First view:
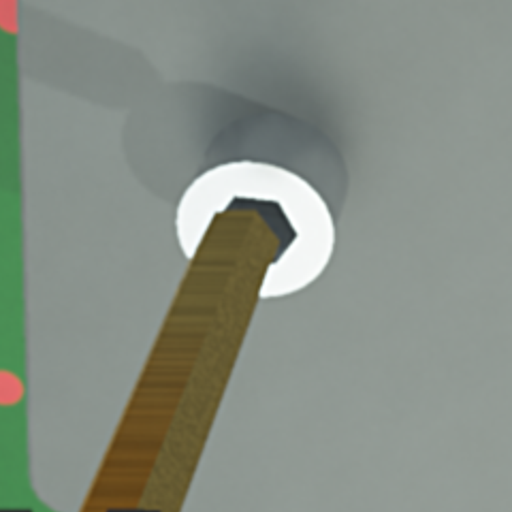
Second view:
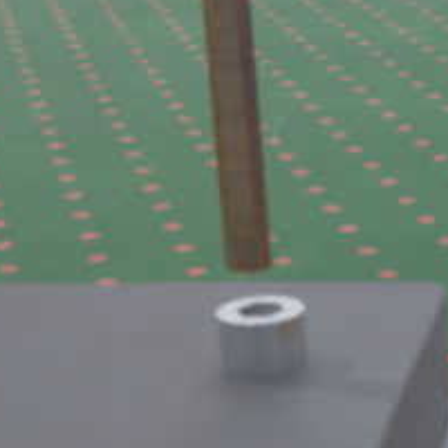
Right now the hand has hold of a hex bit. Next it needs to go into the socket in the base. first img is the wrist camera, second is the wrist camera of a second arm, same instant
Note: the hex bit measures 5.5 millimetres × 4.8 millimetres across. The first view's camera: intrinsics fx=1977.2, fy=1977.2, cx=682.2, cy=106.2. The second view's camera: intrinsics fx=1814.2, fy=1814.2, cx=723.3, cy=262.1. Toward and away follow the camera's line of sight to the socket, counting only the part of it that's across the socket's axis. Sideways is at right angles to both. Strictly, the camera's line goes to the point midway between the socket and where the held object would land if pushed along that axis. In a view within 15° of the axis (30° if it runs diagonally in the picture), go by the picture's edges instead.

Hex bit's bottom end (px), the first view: (239, 239)
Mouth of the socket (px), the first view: (255, 230)
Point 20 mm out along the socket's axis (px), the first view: (190, 397)
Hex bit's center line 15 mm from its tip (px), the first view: (188, 366)
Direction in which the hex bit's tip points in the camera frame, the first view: [0.01, -0.45, 0.89]
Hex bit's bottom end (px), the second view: (249, 269)
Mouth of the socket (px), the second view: (260, 309)
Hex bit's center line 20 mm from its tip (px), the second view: (235, 110)
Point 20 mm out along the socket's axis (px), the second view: (247, 155)
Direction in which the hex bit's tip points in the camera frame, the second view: [0.00, 0.95, 0.31]
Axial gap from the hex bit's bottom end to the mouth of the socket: 6.4 mm
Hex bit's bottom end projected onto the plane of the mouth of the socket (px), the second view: (253, 318)
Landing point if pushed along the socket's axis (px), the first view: (258, 192)
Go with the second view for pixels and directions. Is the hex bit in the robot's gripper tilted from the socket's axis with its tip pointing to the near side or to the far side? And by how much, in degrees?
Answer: 0°
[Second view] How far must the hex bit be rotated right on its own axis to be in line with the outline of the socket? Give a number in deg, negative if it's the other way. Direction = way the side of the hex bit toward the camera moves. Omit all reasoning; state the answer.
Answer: -7
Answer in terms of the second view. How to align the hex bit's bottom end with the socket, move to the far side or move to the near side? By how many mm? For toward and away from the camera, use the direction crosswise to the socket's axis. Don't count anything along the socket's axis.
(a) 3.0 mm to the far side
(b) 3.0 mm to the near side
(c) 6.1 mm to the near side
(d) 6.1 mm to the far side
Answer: a
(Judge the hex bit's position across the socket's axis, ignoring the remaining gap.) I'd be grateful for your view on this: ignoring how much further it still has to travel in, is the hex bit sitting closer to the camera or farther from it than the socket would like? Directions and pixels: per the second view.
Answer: closer
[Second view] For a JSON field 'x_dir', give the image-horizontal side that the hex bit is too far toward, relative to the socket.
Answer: left
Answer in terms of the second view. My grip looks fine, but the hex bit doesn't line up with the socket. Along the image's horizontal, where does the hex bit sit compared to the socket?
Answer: To the left of it.
